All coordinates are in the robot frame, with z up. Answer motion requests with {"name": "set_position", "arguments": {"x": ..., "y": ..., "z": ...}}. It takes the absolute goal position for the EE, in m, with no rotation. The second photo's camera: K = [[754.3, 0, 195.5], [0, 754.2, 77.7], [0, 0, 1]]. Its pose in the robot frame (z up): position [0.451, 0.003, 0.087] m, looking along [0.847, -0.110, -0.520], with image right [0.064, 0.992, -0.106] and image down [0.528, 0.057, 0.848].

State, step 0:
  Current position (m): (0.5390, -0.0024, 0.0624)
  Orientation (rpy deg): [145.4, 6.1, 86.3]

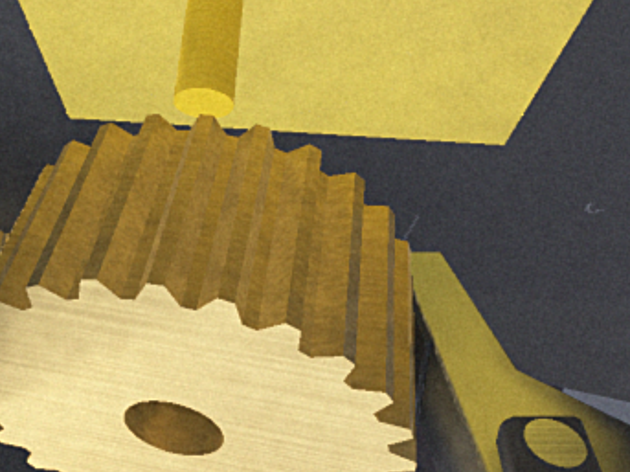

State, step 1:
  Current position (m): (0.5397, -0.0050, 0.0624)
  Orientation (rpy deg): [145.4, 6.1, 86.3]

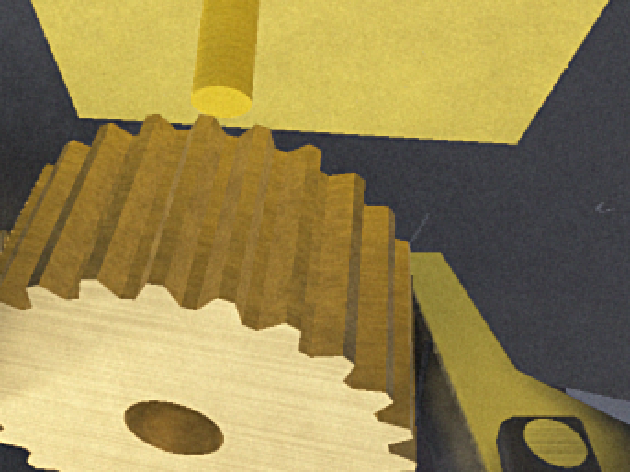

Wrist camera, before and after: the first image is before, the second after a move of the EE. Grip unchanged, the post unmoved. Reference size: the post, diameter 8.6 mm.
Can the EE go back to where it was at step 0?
{"name": "set_position", "arguments": {"x": 0.5390, "y": -0.0024, "z": 0.0624}}

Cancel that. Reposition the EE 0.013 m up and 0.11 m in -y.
{"name": "set_position", "arguments": {"x": 0.5397, "y": -0.1150, "z": 0.0754}}

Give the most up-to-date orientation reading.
[145.4, 6.1, 86.3]

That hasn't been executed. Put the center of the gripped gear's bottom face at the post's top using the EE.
{"name": "set_position", "arguments": {"x": 0.5463, "y": -0.0066, "z": 0.0378}}
